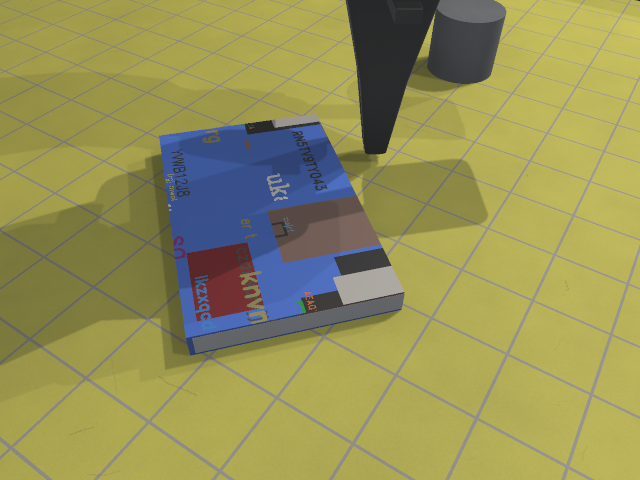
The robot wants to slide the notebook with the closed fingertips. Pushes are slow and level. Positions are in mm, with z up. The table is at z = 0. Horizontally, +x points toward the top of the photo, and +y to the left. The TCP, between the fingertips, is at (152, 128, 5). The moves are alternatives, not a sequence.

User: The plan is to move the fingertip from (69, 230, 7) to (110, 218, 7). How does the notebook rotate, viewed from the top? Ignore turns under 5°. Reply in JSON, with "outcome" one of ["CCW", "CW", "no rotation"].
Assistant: {"outcome": "CW"}

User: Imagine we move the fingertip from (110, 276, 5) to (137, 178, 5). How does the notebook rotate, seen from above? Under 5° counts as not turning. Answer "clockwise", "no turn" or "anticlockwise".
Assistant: clockwise

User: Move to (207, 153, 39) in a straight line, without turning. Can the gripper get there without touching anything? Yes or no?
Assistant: Yes

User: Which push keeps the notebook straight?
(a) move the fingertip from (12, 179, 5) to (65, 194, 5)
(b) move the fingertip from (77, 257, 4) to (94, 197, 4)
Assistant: (b)

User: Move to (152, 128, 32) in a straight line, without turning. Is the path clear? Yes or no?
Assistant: Yes

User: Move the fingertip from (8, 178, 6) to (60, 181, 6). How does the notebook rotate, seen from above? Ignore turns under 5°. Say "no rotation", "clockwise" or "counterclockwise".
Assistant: no rotation

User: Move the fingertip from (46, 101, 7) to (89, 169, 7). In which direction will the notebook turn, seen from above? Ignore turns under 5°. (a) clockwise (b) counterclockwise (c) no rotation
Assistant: a

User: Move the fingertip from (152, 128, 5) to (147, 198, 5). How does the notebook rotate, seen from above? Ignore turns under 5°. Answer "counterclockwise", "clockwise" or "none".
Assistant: counterclockwise

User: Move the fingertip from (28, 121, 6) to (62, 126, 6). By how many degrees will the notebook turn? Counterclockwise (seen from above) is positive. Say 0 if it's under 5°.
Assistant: 10

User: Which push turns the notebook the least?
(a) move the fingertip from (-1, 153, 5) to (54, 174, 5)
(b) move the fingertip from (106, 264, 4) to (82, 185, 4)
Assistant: (a)

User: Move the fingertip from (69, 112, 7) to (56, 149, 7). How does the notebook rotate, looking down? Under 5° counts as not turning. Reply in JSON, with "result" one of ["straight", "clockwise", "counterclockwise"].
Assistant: {"result": "clockwise"}

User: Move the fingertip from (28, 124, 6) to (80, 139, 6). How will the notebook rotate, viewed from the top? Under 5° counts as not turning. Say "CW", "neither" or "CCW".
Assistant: CCW

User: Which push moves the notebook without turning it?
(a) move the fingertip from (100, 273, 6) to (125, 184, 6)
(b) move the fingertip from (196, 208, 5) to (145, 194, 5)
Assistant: (b)
